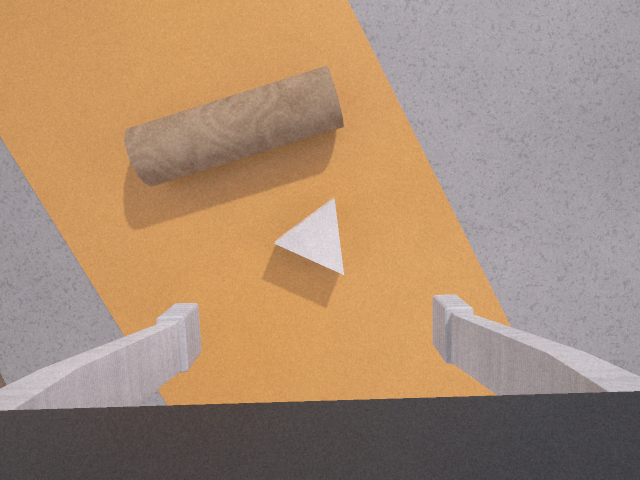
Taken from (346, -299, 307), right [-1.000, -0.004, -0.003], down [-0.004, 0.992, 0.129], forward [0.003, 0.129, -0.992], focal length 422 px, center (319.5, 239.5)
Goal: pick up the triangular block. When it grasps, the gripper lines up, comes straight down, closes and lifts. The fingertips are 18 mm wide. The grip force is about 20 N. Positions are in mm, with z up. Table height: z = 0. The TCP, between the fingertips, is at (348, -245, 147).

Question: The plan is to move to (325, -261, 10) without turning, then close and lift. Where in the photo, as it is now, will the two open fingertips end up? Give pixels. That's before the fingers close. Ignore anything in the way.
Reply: (287, 241) and (416, 237)

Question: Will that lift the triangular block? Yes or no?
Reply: No
